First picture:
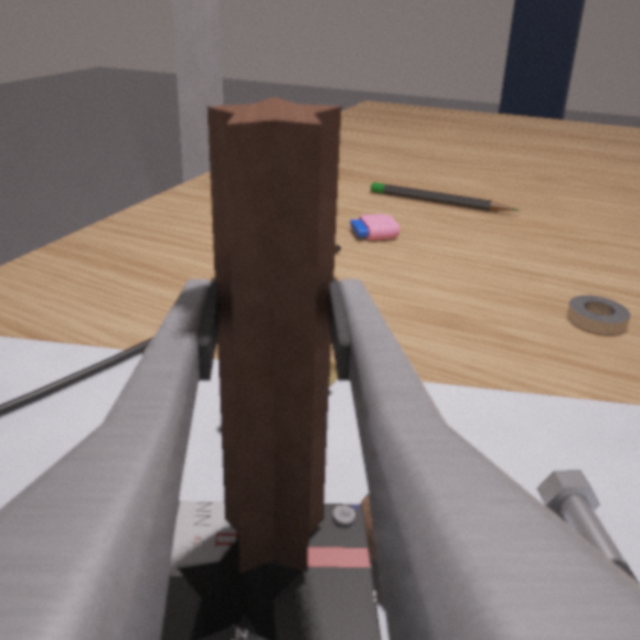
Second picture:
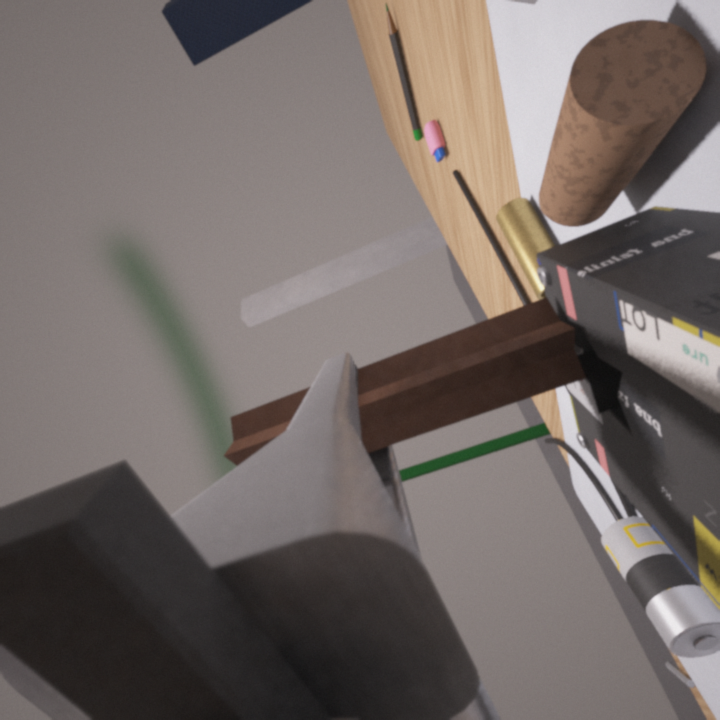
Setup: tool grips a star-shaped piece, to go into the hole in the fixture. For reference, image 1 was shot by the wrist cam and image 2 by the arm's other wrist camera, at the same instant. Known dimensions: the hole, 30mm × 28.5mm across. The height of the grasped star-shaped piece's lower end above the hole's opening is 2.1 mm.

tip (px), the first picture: (274, 533)
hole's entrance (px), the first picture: (238, 586)
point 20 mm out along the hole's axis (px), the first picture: (236, 522)
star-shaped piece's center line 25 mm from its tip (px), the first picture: (274, 454)
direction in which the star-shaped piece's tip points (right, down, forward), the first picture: [0.00, 0.92, 0.38]
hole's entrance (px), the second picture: (598, 380)
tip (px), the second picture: (562, 339)
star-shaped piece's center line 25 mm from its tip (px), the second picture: (478, 369)
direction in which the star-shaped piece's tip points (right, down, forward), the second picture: [0.92, -0.35, -0.16]
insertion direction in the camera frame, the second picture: [0.92, -0.35, -0.16]
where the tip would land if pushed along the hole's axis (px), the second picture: (569, 337)
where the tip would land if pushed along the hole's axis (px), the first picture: (274, 539)

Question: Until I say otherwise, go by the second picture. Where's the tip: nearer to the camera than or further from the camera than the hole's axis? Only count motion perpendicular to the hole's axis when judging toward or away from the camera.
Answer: further

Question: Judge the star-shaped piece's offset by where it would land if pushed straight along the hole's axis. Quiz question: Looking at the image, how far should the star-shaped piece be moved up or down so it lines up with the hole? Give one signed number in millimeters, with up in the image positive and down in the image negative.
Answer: -13.7 mm

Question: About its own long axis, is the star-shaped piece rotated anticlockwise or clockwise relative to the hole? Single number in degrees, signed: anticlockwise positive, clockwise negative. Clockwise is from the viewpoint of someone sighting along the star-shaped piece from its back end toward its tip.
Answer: +1
